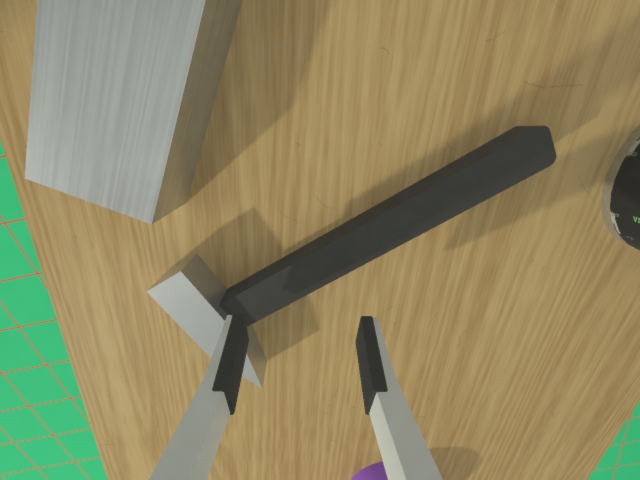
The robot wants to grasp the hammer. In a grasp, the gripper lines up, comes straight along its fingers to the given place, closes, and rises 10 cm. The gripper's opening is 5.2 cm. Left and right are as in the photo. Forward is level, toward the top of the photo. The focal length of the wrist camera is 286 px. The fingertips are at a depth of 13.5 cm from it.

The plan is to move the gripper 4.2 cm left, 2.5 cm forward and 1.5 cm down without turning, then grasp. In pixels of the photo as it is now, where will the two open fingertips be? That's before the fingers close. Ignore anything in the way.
(159, 266) and (268, 269)

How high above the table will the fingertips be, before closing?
1.8 cm

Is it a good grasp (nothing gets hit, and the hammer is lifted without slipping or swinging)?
No
